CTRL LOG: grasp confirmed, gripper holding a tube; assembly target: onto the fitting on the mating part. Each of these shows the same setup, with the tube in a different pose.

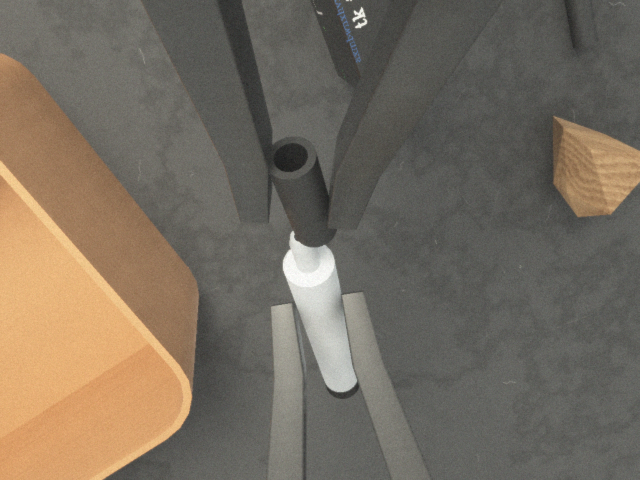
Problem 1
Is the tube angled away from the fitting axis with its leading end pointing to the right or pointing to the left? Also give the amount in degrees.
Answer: right, 3°
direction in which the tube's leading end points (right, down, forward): [0.16, 0.46, 0.87]

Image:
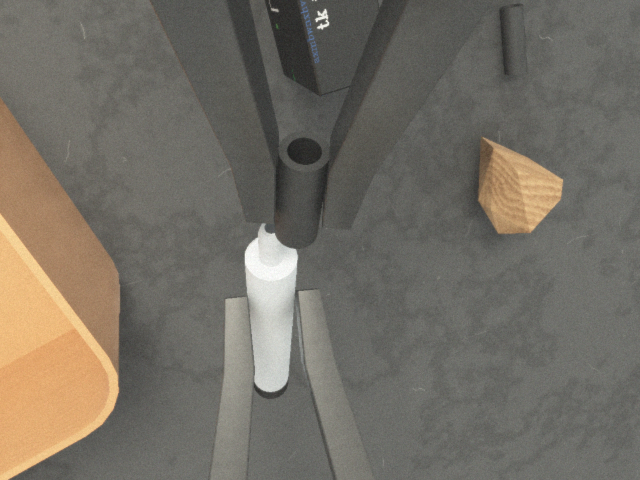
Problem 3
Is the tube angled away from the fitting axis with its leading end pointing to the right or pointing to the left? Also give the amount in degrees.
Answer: left, 1°
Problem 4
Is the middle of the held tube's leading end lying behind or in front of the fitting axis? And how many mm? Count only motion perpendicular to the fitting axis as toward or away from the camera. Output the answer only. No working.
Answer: in front, 0.7 mm
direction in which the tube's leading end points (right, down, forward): [-0.09, 0.52, 0.85]

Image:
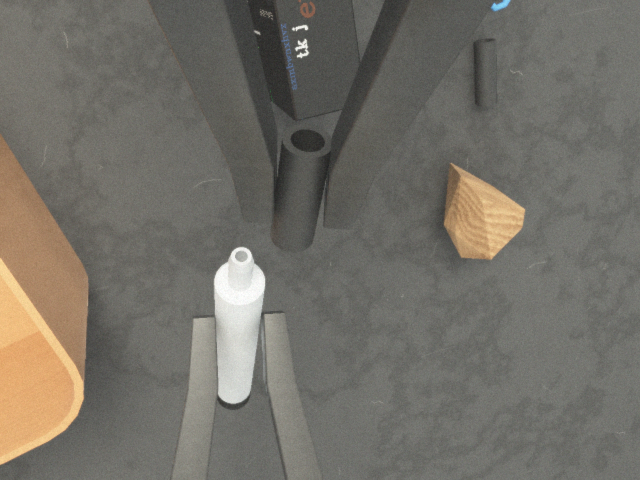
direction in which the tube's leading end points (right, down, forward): [-0.14, 0.65, 0.75]

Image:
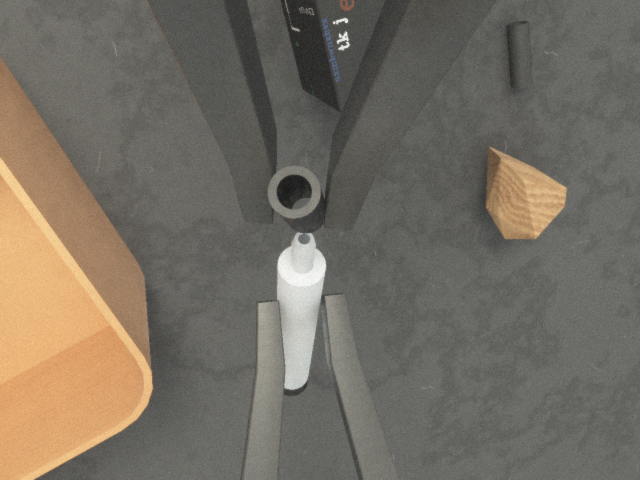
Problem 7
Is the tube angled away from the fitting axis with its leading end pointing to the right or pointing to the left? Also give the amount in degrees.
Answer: right, 5°
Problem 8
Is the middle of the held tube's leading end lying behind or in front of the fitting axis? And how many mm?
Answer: in front, 1.3 mm
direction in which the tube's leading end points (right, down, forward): [0.06, 0.09, 0.99]

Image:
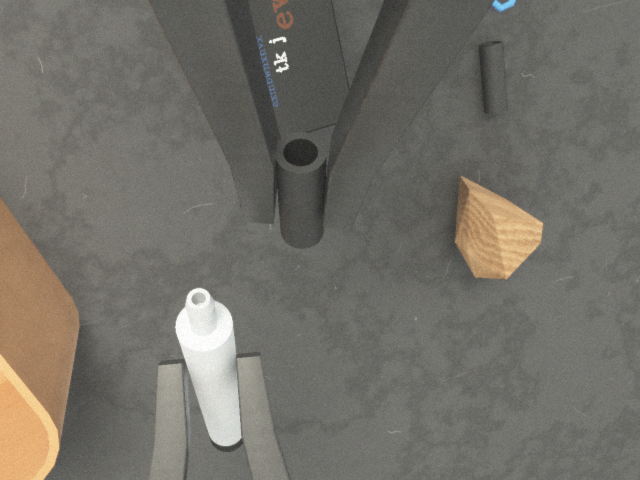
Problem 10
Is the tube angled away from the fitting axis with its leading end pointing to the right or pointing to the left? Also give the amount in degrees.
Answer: right, 3°
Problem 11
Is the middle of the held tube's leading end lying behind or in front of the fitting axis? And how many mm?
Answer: behind, 14.2 mm
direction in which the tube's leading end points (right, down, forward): [-0.01, 0.51, 0.86]

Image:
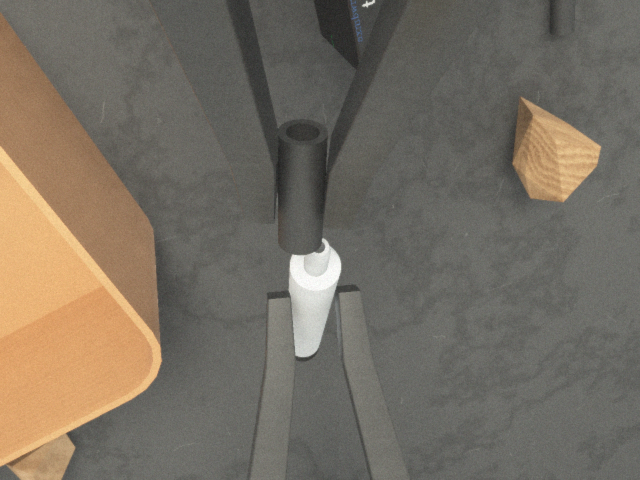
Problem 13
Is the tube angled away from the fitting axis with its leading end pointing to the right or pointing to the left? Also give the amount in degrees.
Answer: right, 4°
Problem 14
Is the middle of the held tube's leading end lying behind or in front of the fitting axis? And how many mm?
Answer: in front, 1.1 mm
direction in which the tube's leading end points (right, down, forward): [-0.04, 0.76, 0.65]

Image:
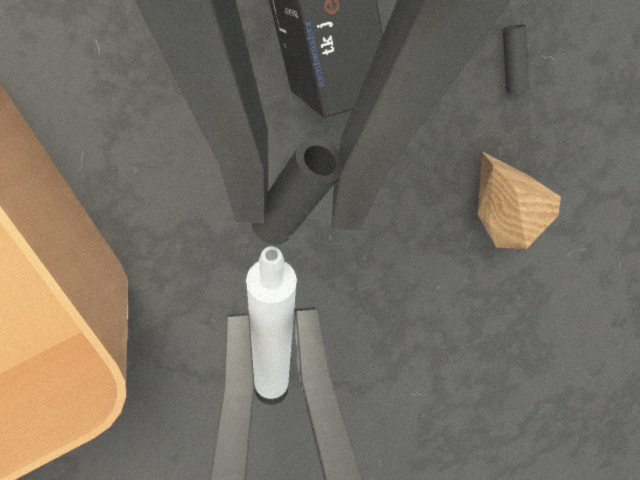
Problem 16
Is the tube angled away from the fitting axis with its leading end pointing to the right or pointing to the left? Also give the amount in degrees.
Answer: left, 19°
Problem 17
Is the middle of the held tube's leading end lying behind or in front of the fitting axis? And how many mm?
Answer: behind, 1.2 mm
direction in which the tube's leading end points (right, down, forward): [-0.39, 0.42, 0.82]
